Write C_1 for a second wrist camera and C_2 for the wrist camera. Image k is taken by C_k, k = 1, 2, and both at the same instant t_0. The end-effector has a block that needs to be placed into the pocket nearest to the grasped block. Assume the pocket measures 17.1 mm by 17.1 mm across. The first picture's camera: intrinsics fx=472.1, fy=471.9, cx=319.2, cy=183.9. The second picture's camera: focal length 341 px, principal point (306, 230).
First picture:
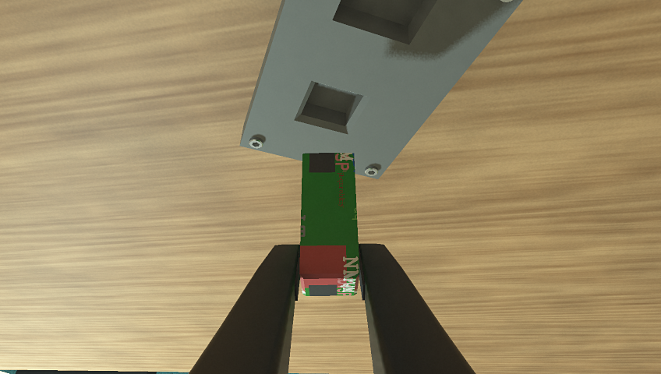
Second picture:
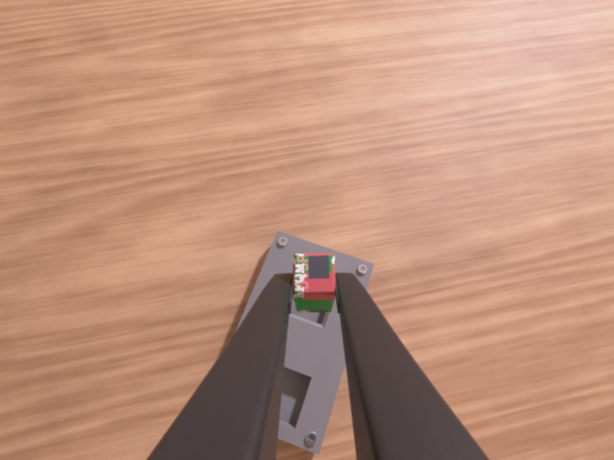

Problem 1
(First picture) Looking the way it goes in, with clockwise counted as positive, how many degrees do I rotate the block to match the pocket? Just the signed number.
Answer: +19.6

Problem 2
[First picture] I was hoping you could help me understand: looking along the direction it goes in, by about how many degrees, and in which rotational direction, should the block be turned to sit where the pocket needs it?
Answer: 19.6° clockwise

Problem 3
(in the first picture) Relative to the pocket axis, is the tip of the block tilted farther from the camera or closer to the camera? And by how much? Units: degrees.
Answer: 1.3 deg closer

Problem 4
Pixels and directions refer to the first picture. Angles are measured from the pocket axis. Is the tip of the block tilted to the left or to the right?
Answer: The tip is tilted to the left.

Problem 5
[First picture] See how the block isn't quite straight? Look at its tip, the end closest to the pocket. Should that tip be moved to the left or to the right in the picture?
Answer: Right
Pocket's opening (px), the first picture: (331, 109)
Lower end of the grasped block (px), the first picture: (328, 165)
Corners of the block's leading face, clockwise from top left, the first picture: (305, 153), (350, 152), (349, 176), (307, 177)
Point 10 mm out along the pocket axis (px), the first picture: (329, 131)
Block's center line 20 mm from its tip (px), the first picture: (328, 221)
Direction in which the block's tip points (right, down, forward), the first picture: [0.00, -0.85, 0.53]
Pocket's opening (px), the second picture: (311, 303)
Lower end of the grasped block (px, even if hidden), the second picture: (314, 296)
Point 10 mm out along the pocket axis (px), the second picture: (312, 300)
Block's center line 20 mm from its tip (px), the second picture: (313, 286)
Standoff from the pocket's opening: 24.1 mm
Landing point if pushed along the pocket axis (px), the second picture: (311, 304)
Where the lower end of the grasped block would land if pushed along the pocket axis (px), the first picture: (331, 108)
